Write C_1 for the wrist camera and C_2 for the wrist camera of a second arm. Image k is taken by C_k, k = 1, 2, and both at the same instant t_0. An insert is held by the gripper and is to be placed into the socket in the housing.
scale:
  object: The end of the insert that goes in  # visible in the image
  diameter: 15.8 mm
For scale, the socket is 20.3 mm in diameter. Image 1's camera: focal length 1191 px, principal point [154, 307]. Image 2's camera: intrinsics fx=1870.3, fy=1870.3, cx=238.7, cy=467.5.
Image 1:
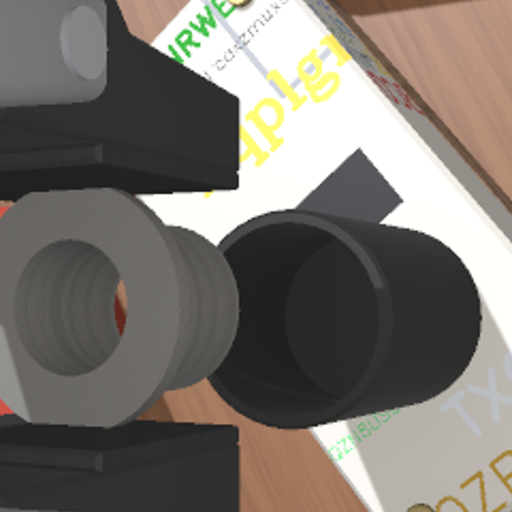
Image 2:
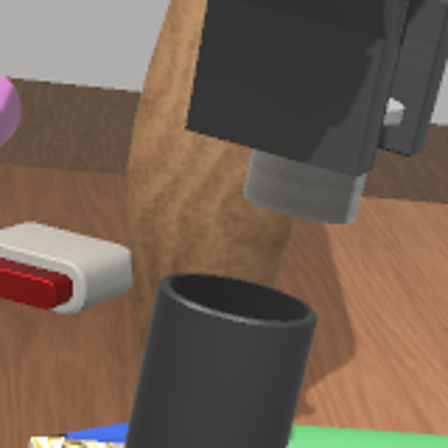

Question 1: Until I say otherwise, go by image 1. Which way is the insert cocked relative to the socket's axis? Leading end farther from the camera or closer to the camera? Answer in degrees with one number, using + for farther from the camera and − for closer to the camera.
0

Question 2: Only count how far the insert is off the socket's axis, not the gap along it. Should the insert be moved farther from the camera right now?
No

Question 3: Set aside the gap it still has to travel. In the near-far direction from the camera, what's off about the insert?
It's too far from the camera.

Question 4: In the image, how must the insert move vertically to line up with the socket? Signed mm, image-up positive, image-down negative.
-1.3 mm

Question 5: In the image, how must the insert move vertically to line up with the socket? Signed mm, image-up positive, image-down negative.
-1.3 mm
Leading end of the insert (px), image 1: [165, 307]
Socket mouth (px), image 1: [285, 319]
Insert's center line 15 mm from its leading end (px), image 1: [77, 307]
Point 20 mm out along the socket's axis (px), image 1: [194, 321]
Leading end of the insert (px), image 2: [299, 206]
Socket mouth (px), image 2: [239, 297]
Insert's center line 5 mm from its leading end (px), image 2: [307, 171]
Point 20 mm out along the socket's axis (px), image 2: [270, 158]
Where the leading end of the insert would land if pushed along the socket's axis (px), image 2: [275, 310]
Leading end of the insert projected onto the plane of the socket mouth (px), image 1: [234, 307]
